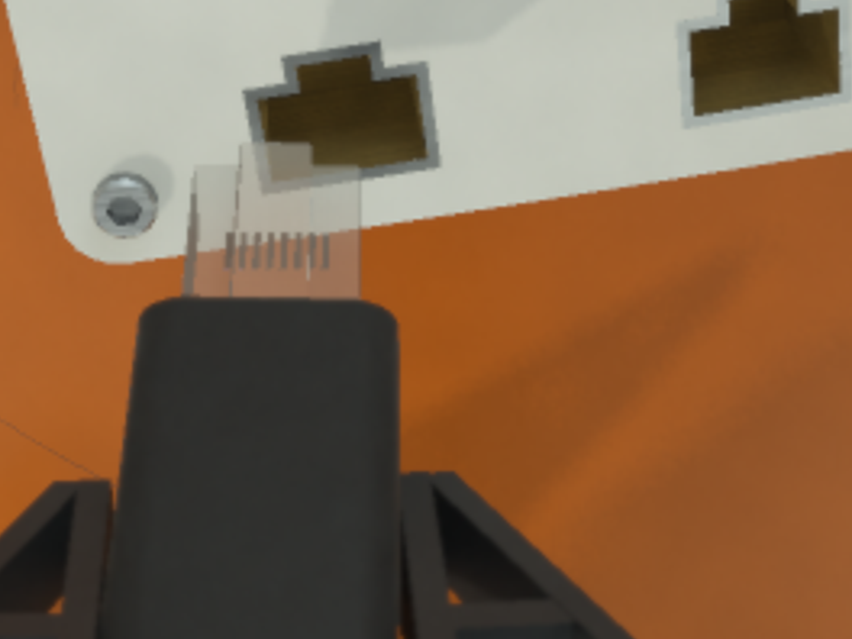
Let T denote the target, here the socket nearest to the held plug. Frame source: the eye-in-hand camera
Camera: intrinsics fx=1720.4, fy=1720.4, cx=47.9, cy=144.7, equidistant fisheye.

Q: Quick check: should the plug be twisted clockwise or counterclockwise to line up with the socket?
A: counterclockwise
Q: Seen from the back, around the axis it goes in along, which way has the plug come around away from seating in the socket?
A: Clockwise
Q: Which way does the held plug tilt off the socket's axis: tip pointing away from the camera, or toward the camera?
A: toward
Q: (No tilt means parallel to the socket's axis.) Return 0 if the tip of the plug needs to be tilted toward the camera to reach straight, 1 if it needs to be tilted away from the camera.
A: 1
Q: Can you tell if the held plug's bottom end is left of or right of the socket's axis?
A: left
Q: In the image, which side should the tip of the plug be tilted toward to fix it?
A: Left
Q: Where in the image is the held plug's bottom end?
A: [277, 196]
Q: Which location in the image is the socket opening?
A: [343, 129]
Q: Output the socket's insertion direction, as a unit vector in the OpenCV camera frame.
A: [0.09, -0.44, 0.89]
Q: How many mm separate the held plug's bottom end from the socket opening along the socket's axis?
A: 9.5 mm
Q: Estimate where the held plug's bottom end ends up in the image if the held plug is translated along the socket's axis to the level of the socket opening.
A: [273, 137]
